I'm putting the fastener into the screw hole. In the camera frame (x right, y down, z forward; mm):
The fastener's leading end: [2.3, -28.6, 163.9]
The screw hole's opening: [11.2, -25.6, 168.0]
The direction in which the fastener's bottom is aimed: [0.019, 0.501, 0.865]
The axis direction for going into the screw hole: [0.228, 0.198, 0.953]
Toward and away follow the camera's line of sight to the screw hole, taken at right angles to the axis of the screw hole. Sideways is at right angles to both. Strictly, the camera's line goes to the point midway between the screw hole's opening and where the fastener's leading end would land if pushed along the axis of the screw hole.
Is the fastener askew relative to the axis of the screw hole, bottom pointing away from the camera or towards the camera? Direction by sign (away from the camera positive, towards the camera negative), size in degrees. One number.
-12.0

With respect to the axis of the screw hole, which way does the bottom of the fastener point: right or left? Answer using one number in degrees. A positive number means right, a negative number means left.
-18.4

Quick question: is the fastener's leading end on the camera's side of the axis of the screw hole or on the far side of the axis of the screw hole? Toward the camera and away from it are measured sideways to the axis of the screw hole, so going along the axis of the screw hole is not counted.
Far side

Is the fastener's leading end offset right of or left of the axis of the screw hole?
Left
